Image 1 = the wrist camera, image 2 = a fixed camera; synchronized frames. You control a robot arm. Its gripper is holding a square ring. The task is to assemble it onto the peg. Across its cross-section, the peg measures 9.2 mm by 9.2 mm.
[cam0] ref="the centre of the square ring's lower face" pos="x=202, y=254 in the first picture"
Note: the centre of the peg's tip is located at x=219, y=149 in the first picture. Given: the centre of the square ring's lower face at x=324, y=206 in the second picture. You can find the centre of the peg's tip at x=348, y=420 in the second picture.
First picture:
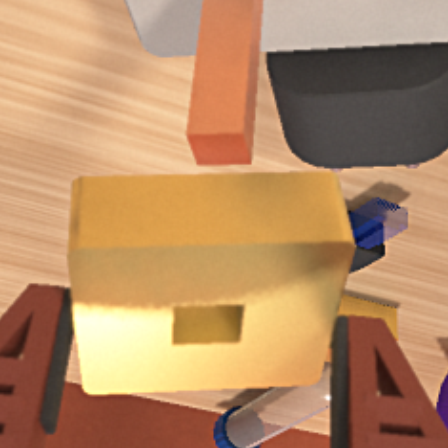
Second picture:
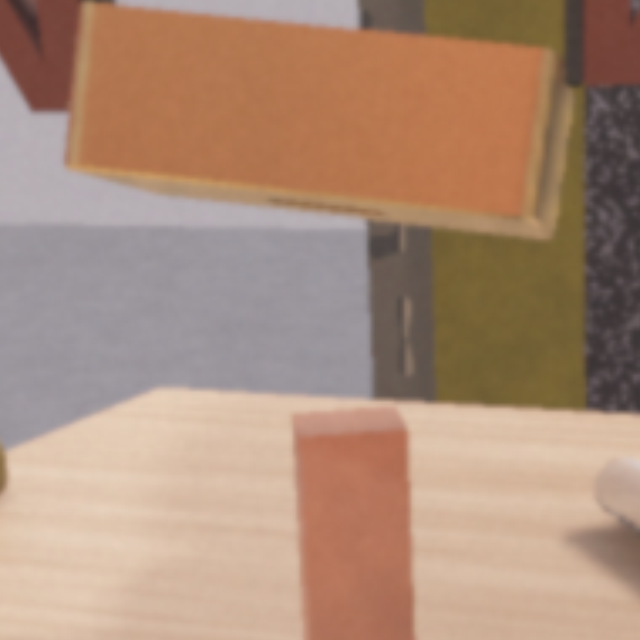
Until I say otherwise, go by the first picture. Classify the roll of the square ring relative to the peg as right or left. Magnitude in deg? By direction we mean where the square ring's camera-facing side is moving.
13° right
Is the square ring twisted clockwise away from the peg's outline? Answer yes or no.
Yes
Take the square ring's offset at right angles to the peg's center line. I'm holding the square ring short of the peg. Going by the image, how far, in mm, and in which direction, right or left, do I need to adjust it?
1.1 mm, right
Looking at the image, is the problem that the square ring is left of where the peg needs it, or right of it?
It's left of it.
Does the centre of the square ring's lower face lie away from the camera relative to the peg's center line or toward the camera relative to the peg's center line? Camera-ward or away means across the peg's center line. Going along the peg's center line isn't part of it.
away
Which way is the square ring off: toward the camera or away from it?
Away from the camera, 1.1 mm.
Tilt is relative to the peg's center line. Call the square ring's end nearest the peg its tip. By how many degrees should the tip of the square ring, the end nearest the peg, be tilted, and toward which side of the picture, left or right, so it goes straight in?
8° to the right
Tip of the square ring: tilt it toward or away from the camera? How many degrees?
Toward, 11°
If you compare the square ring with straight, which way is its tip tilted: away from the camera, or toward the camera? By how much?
Away from the camera, 11 degrees
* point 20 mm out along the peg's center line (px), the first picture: x=208, y=262
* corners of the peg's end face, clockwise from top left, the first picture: x=185, y=134, x=243, y=132, x=251, y=164, x=197, y=166
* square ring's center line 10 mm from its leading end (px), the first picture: x=206, y=311
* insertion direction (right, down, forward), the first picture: [0.09, -0.83, 0.56]
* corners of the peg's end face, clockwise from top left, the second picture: x=291, y=413, x=395, y=405, x=408, y=428, x=299, y=436
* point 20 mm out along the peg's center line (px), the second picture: x=338, y=183
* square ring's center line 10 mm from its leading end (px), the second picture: x=340, y=82
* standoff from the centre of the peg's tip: 18.3 mm
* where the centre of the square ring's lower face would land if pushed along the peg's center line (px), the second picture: x=334, y=423
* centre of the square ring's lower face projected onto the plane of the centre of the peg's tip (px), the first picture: x=212, y=152
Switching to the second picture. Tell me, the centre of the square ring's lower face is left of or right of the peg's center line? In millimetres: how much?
1.2 mm left
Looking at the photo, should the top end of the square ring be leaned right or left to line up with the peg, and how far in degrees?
Left, 10°
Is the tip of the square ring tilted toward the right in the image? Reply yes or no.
no
